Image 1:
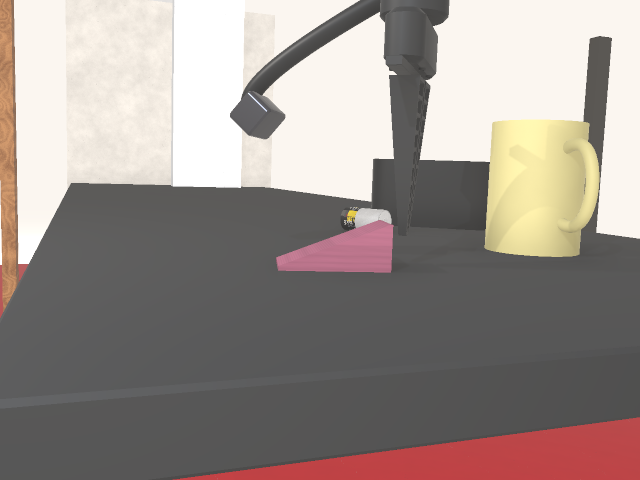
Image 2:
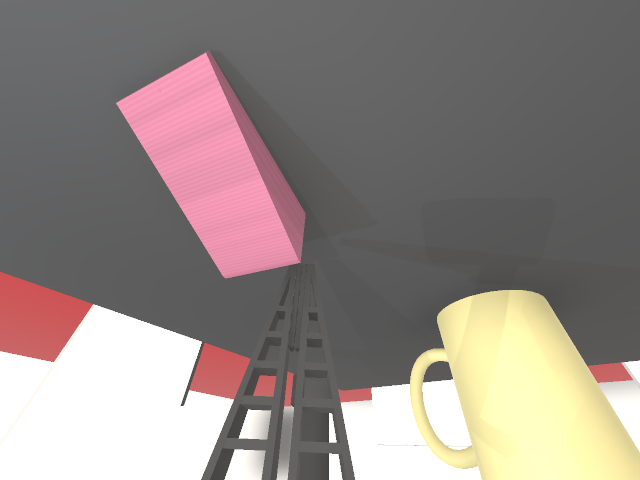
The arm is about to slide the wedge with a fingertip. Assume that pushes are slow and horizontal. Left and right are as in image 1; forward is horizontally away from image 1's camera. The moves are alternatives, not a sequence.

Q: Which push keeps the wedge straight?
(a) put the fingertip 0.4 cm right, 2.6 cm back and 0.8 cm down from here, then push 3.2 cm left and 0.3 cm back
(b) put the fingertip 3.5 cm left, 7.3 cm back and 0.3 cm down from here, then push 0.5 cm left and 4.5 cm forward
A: (b)
